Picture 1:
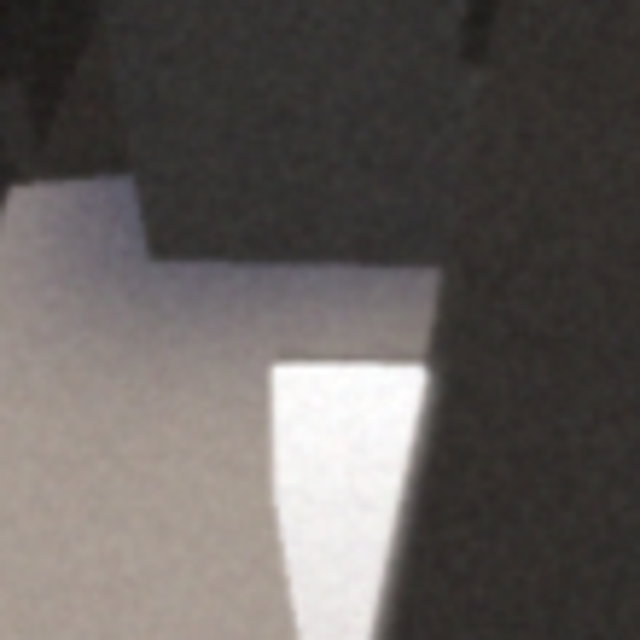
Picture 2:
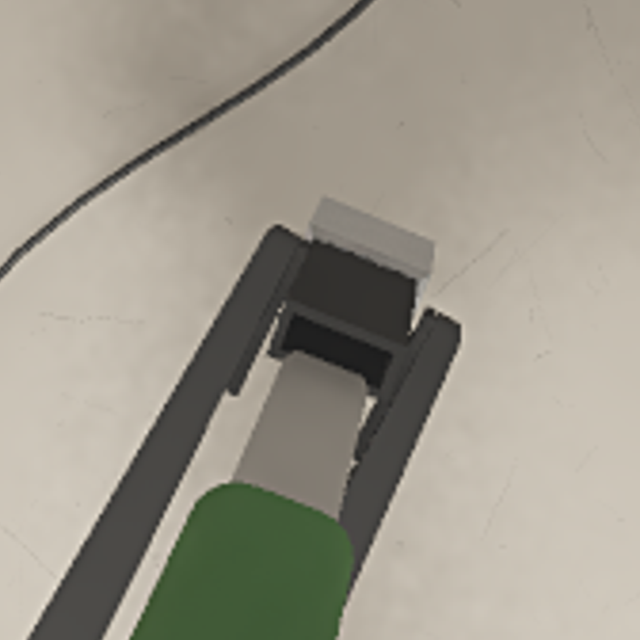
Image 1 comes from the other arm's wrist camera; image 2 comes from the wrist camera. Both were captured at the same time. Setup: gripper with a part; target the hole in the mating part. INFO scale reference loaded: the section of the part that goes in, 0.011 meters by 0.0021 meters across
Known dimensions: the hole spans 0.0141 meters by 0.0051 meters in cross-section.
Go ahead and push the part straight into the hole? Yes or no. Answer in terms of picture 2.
Yes. It's lined up and straight, so guide it straight in.
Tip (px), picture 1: (366, 361)
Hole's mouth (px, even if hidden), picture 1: (339, 217)
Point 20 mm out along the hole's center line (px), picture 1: (384, 537)
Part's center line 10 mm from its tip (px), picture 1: (389, 517)
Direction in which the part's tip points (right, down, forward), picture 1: [-0.07, -0.89, -0.45]
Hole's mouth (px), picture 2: (336, 351)
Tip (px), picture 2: (328, 367)
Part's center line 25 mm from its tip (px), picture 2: (310, 421)
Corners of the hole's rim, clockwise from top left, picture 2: (292, 312), (394, 353), (379, 389), (279, 349)
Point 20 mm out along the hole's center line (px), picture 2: (324, 391)
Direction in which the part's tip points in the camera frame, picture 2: [0.03, -0.44, 0.90]
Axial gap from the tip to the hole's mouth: 8.5 mm
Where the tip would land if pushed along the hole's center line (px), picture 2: (333, 351)
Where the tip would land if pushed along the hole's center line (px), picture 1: (346, 218)
